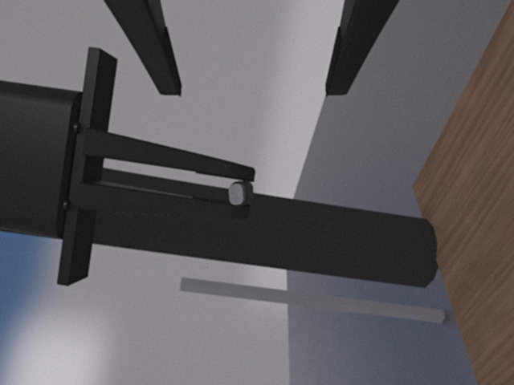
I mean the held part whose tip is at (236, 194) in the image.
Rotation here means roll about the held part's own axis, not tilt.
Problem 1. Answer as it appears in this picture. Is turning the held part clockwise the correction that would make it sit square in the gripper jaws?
yes

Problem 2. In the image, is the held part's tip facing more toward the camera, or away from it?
toward
